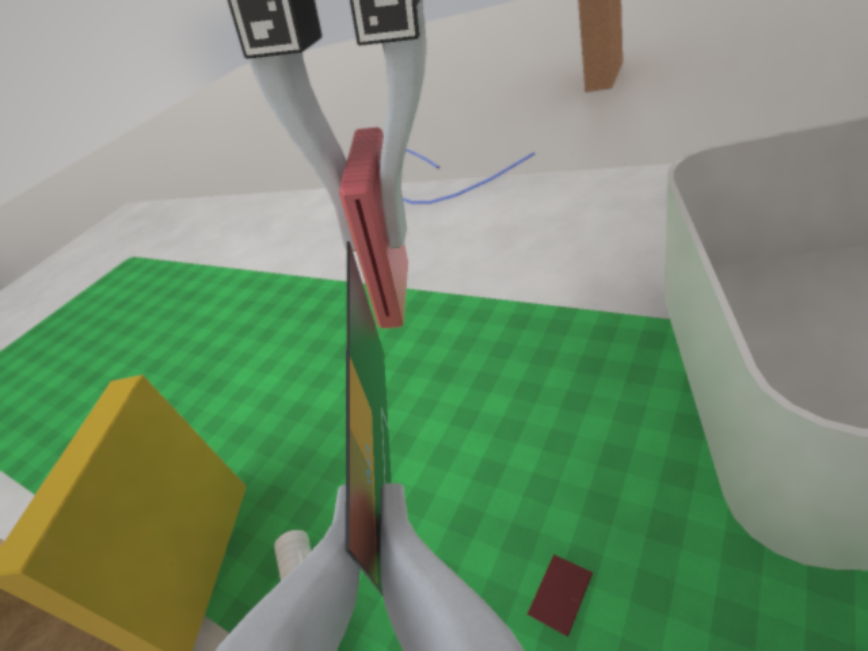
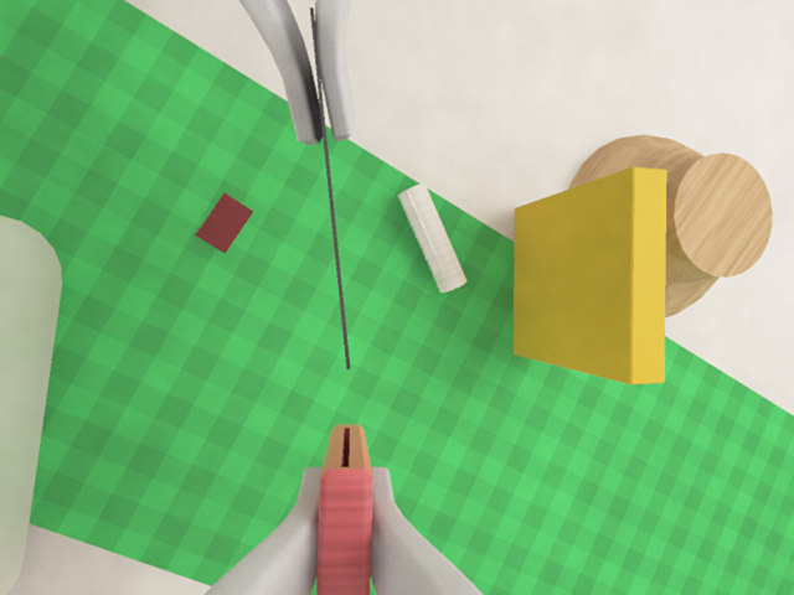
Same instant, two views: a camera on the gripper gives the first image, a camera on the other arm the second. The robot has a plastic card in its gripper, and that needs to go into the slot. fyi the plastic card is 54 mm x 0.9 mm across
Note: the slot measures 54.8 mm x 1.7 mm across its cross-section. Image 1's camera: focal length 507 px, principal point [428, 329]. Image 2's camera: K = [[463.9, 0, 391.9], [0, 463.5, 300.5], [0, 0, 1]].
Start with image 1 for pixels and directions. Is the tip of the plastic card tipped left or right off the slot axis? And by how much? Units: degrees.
8° left
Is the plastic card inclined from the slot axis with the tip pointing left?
Yes
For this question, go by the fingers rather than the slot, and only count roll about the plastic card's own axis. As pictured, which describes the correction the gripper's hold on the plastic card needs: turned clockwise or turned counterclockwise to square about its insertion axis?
It needs to be turned clockwise.
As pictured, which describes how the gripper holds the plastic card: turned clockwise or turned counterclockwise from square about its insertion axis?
It's held turned counterclockwise from square.
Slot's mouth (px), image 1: [374, 264]
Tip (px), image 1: [367, 303]
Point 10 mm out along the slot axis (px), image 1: [371, 284]
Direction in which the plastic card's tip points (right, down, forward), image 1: [-0.10, -0.76, 0.64]
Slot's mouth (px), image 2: [346, 443]
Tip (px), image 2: [349, 369]
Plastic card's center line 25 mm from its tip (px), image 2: [339, 279]
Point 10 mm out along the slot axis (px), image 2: [347, 404]
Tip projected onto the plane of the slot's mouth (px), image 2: [346, 443]
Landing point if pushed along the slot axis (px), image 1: [373, 264]
